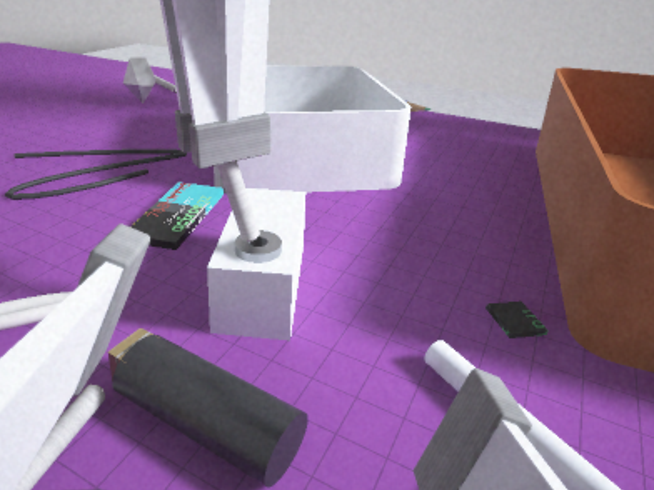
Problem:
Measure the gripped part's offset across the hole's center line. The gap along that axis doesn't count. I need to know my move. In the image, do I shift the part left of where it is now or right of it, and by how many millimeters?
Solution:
Right of it, 2.7 mm
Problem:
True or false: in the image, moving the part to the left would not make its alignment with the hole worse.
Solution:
False
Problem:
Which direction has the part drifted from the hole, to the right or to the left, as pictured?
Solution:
It has drifted to the left.
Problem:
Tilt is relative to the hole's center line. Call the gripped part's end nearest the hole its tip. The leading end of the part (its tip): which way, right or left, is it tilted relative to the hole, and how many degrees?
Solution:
Right, 16°
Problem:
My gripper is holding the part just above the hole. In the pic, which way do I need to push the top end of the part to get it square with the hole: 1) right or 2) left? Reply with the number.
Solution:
1
